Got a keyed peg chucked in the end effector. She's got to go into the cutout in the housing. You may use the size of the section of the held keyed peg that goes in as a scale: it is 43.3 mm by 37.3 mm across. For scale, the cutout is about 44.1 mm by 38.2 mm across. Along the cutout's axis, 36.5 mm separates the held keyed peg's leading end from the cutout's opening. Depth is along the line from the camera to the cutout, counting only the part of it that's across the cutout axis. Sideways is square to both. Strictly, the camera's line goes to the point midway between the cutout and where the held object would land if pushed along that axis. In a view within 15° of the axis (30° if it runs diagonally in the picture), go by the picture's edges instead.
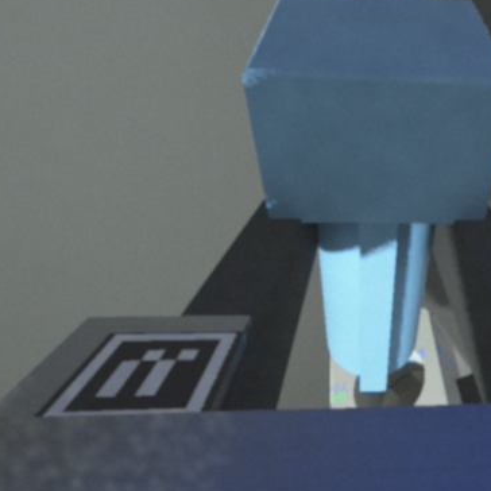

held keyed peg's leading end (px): (372, 335)
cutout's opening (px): (388, 381)
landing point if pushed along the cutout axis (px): (408, 373)
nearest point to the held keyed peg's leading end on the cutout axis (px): (350, 345)
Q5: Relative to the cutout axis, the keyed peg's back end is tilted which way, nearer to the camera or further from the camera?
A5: nearer
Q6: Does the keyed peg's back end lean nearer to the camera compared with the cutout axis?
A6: yes
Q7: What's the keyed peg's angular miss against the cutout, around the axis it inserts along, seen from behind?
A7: 5 degrees clockwise
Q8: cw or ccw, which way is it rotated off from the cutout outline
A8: cw
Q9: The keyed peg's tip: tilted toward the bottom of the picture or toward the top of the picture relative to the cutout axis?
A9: down
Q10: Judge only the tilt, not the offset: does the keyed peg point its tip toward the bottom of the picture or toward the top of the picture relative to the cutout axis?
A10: down
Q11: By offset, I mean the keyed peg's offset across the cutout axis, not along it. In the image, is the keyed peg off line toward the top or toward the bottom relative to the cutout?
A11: Toward the top
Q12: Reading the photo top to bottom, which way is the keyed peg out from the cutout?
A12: Toward the top
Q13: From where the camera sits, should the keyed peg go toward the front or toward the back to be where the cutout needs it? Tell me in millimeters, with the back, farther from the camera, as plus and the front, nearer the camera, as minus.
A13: +5.3 mm
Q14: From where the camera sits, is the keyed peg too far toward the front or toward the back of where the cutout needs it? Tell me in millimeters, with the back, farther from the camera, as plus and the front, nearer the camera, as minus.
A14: -5.3 mm
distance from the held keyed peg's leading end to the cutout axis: 10.7 mm
